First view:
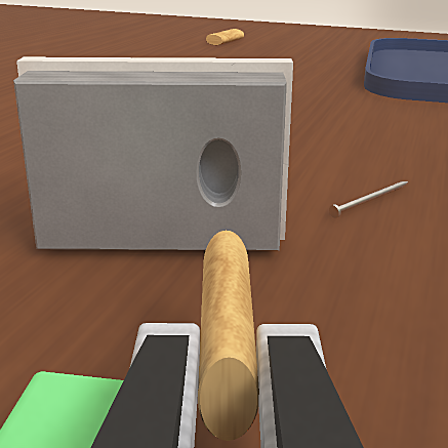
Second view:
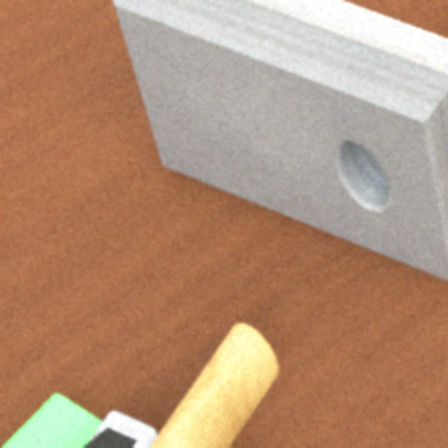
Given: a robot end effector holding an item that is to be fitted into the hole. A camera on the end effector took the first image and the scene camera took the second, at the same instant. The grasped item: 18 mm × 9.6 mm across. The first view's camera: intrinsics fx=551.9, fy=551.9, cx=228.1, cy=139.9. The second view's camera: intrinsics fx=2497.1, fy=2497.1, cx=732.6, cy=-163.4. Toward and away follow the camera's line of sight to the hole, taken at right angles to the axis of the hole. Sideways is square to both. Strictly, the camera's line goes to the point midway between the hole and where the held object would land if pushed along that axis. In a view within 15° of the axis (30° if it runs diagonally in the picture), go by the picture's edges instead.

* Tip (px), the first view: [225, 266]
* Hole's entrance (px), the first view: [218, 173]
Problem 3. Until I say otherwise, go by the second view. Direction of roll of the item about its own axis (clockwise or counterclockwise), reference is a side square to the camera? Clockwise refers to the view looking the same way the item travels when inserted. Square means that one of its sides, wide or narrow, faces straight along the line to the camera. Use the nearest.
Counterclockwise
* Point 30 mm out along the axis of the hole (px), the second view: [277, 290]
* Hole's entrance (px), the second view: [362, 176]
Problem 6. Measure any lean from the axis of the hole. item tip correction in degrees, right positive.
2
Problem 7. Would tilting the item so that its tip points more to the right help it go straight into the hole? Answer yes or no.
yes
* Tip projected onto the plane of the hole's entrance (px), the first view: [227, 182]
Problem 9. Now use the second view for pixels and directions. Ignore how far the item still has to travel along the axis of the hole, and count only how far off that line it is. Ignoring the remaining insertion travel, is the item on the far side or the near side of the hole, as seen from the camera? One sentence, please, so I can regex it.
It is on the far side.
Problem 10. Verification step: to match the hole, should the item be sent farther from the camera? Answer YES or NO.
NO
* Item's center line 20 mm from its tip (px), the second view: [196, 438]
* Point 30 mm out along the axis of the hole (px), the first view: [215, 226]
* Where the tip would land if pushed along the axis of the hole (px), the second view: [375, 189]
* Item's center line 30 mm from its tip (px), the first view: [228, 376]
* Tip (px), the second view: [255, 351]
